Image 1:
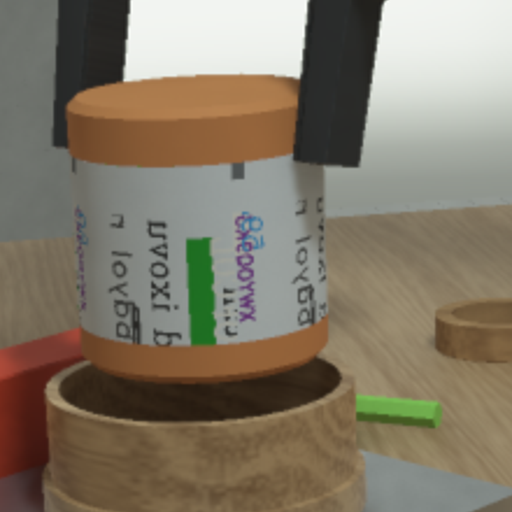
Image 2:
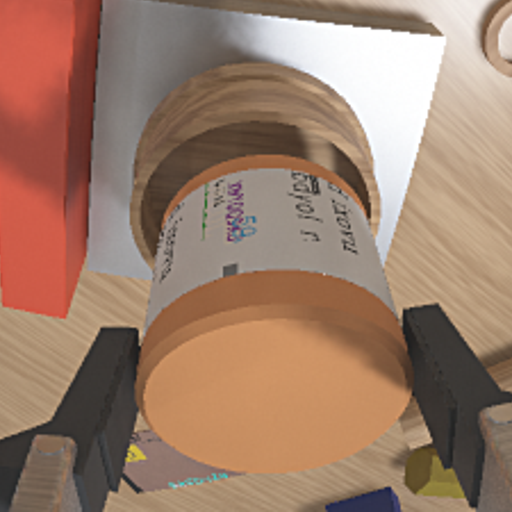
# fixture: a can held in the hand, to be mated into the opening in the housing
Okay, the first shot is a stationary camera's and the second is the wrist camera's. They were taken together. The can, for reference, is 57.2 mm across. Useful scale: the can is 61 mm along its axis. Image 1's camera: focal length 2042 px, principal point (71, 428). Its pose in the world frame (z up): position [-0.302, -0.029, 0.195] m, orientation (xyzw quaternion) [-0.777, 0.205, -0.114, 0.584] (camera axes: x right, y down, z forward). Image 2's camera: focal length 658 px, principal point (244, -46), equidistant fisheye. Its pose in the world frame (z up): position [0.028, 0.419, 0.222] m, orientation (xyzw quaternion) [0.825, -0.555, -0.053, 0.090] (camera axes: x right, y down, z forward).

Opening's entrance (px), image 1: (199, 381)
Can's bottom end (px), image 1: (204, 351)
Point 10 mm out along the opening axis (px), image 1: (197, 339)
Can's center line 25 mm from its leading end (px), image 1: (199, 246)
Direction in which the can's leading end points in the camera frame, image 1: [0.06, 0.95, 0.29]
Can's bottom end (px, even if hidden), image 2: (264, 238)
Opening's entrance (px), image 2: (255, 222)
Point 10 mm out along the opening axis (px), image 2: (256, 243)
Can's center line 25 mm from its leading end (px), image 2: (268, 297)
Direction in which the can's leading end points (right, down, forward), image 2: [-0.01, -0.21, 0.98]
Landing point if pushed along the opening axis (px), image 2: (263, 223)
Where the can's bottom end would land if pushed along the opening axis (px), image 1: (205, 382)

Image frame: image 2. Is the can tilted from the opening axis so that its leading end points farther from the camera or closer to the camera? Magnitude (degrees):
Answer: 0.0°

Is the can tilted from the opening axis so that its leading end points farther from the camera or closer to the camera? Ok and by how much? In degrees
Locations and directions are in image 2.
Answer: 0.0°
